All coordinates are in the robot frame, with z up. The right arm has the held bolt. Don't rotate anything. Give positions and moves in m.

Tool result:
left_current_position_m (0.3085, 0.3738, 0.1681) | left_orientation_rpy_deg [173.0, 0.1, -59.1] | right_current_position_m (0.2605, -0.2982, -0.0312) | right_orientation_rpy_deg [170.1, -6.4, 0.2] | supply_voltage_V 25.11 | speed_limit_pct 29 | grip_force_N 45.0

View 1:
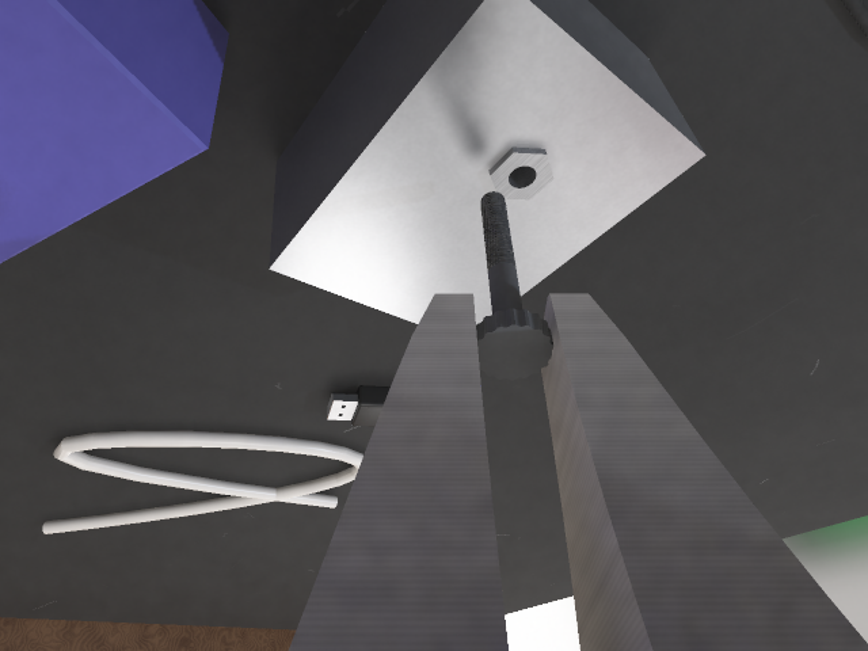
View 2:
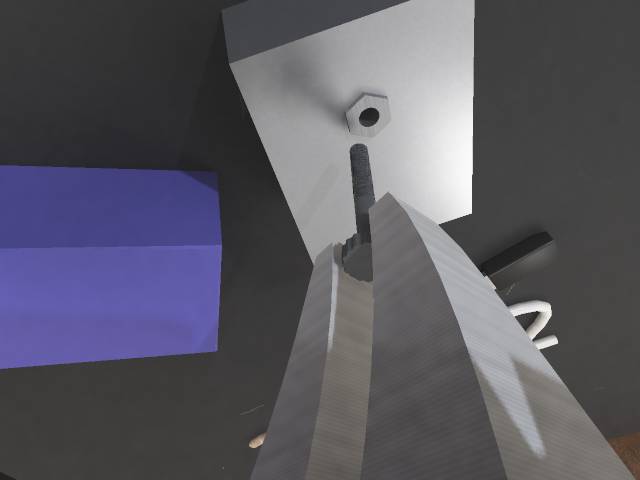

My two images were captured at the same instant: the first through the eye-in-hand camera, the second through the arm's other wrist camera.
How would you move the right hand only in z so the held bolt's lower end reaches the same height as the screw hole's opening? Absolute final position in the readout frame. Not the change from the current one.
(0.2605, -0.2982, -0.0364)
